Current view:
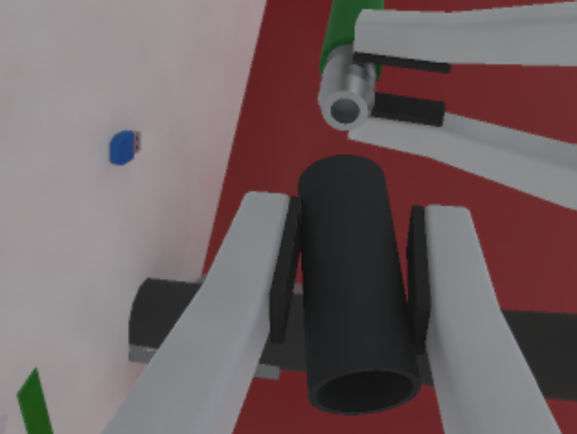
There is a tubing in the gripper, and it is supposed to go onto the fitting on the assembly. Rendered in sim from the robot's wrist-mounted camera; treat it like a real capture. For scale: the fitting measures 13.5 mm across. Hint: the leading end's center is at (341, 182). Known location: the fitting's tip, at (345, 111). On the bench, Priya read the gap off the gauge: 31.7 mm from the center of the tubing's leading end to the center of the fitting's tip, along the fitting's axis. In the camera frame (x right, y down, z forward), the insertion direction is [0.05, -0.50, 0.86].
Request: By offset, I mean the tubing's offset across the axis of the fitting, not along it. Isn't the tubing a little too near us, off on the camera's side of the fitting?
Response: Yes

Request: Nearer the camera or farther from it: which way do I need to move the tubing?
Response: Farther from it.

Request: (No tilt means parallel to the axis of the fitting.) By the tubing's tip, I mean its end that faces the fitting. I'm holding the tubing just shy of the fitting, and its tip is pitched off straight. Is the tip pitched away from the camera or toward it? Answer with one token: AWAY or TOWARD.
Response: TOWARD

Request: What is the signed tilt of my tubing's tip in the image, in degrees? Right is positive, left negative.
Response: -9.9°

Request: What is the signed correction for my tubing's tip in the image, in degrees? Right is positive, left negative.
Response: 9.9°

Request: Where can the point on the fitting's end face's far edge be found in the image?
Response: (342, 130)

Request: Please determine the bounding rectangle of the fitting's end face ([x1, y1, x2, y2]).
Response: [322, 90, 367, 130]

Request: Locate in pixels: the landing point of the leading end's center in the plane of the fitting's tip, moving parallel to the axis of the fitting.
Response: (350, 101)
